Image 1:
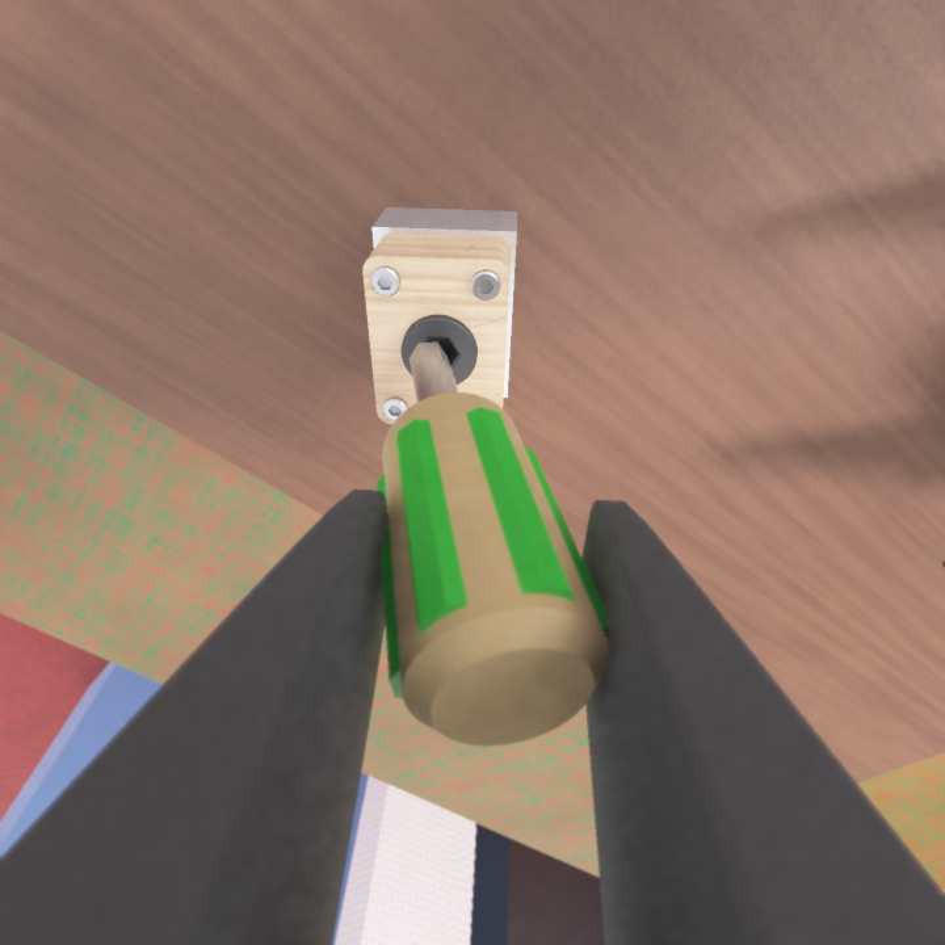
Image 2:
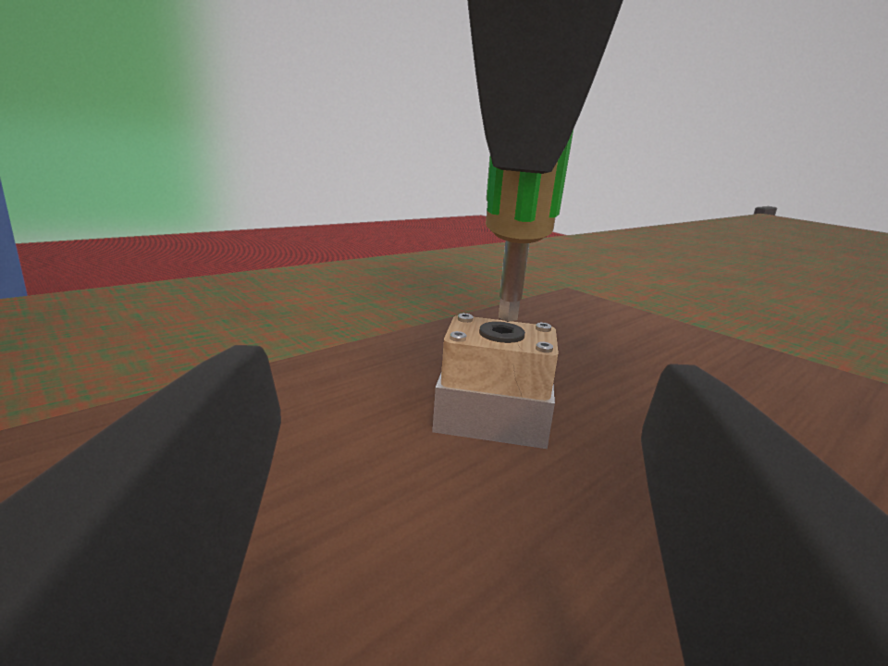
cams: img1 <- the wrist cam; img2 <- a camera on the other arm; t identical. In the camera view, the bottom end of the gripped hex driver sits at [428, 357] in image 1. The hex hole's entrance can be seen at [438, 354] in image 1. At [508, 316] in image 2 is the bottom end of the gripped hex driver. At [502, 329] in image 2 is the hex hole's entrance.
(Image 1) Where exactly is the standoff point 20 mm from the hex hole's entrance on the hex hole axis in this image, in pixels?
[429, 394]
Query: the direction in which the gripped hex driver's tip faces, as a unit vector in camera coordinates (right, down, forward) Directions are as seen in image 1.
[-0.17, -0.59, 0.79]
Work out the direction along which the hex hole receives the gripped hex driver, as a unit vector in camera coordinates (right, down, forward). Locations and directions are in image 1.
[0.06, -0.60, 0.80]
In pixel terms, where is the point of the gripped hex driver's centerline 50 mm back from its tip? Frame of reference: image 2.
[522, 201]
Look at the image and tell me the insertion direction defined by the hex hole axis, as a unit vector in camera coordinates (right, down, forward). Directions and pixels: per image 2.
[-0.07, 0.93, 0.36]
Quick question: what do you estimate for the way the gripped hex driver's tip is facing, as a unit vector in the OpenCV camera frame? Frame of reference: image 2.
[-0.04, 0.82, 0.57]
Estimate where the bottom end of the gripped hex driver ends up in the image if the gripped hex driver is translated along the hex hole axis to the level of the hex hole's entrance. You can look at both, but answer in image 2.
[506, 327]
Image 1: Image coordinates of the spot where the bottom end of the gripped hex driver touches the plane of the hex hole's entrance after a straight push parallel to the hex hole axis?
[430, 348]
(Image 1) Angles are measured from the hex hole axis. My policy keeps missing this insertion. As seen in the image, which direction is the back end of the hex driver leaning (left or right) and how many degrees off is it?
Right, 13 degrees
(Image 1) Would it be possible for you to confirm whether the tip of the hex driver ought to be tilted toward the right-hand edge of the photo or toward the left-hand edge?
It ought to be tilted toward the right-hand edge.
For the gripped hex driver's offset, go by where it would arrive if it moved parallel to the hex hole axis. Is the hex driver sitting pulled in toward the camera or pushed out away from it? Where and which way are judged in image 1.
Pulled in toward the camera, 1 mm.
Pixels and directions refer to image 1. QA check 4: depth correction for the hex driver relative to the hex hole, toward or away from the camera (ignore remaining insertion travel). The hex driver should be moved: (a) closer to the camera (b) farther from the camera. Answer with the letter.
b
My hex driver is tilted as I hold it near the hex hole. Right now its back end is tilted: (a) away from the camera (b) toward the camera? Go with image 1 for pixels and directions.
b
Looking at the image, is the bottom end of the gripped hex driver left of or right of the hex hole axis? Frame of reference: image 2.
right
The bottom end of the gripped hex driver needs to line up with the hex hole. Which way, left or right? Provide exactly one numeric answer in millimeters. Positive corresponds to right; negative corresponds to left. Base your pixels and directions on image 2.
-2
